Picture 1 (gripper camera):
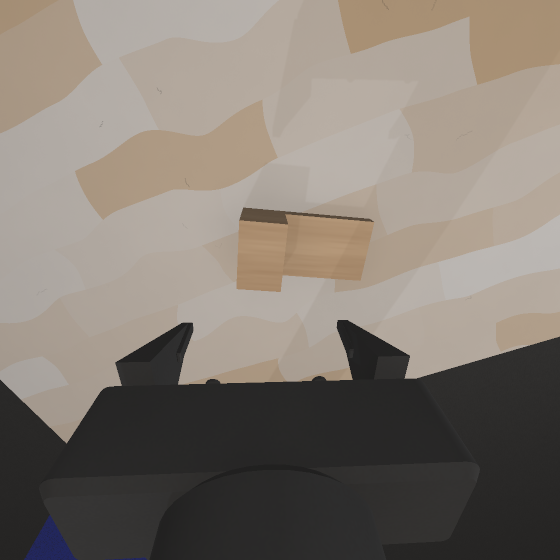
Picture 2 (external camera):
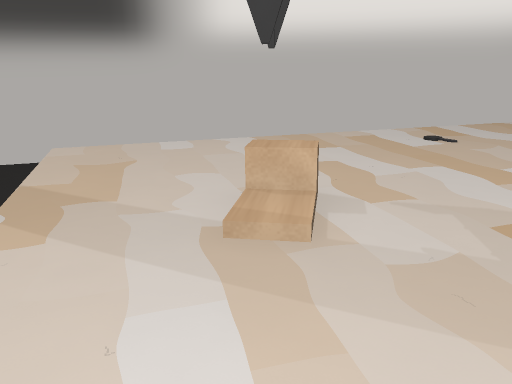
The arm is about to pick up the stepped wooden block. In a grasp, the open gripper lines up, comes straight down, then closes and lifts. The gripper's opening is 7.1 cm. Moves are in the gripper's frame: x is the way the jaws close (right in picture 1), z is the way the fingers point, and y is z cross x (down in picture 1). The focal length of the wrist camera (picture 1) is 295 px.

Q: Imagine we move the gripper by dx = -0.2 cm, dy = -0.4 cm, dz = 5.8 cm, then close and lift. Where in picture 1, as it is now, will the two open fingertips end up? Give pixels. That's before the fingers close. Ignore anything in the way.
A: [208, 270] and [315, 269]

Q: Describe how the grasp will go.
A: The fingers miss it, and close on air.
